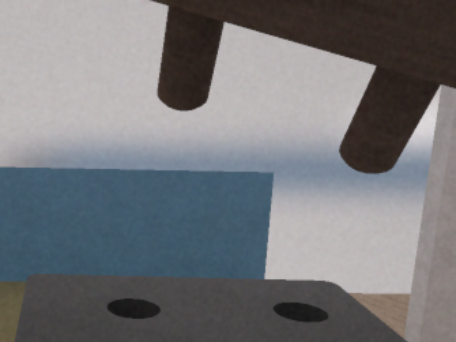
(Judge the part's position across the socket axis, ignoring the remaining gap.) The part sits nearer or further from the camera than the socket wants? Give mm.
Further, 1 mm.
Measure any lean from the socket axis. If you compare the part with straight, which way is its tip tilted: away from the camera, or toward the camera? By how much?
Away from the camera, 31 degrees
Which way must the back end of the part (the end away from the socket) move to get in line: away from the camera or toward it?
Away from the camera
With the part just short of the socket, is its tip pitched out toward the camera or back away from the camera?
Back away from the camera
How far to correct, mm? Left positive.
4 mm
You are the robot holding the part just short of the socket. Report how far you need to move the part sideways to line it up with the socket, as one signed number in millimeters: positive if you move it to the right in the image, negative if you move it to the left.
-4 mm
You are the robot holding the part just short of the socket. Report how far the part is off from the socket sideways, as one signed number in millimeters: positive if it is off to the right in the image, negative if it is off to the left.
+4 mm
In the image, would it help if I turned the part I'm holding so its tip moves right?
Yes
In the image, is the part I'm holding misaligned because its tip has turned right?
No
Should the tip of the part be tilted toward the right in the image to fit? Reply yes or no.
yes
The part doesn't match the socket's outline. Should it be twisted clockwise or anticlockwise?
anticlockwise
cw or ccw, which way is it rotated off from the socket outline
cw
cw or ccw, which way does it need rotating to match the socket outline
ccw
